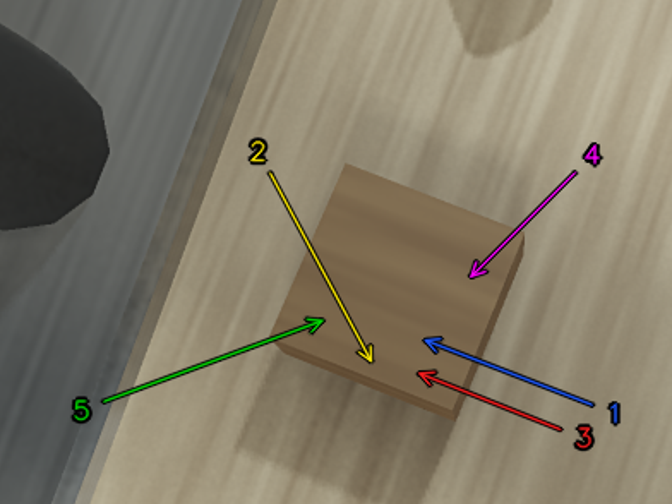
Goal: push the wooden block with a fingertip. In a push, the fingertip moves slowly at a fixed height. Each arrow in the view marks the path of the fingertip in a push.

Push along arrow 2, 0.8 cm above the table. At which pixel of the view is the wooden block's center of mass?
(401, 294)

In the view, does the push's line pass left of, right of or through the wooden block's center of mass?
Left of it

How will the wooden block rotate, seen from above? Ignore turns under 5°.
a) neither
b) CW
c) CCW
c
